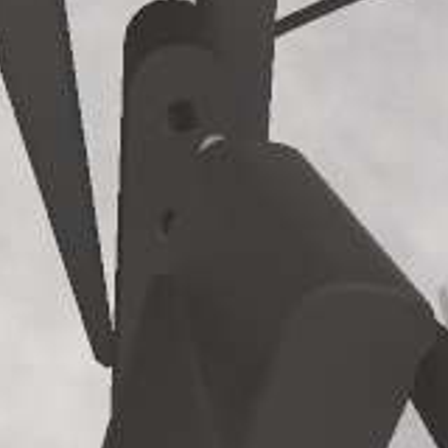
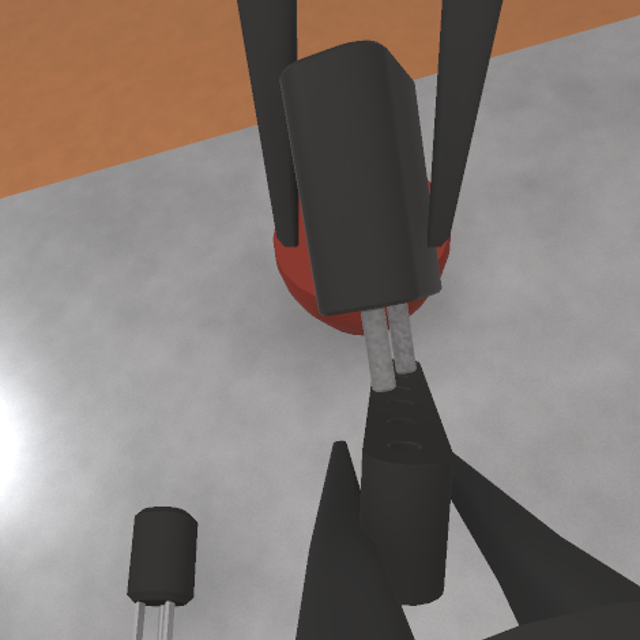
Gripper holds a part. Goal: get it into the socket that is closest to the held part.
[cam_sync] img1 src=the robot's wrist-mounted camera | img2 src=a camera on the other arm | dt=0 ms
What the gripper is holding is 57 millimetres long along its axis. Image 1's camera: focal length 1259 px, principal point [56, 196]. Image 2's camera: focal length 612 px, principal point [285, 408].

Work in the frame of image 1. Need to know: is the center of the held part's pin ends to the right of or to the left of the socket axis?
right
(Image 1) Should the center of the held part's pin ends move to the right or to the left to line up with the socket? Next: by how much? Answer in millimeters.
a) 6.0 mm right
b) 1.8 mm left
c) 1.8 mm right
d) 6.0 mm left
b
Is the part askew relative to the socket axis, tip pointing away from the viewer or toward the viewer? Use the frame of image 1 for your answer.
toward
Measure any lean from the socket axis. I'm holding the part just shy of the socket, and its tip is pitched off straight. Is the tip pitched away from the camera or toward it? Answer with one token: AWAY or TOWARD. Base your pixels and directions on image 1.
TOWARD
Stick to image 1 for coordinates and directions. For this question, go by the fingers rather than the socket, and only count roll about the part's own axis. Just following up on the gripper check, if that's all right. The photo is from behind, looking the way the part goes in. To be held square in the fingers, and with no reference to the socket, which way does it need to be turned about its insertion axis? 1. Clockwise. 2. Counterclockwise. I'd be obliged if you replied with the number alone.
2
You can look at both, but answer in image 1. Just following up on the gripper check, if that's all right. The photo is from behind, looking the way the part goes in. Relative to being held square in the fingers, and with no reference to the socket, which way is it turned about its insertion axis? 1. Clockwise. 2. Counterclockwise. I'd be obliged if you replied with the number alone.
1
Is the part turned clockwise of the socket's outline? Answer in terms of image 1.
Yes.
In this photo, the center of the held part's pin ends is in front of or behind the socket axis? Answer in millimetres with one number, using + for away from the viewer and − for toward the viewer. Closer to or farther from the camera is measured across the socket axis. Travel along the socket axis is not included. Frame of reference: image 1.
0.6
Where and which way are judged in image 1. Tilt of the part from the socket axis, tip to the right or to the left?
left
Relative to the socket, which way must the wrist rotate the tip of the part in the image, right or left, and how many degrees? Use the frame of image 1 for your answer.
Right, 11 degrees
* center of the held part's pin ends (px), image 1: [195, 202]
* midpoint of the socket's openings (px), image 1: [178, 173]
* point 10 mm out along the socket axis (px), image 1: [182, 199]
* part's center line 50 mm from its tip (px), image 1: [307, 386]
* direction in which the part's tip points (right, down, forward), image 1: [-0.17, -0.43, 0.88]
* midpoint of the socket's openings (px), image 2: [403, 432]
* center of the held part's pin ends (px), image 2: [396, 380]
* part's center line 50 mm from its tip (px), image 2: [357, 117]
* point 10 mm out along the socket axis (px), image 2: [405, 384]
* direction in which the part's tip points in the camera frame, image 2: [0.18, 0.97, 0.17]
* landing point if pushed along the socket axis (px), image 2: [393, 431]
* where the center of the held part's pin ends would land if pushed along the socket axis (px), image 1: [189, 174]
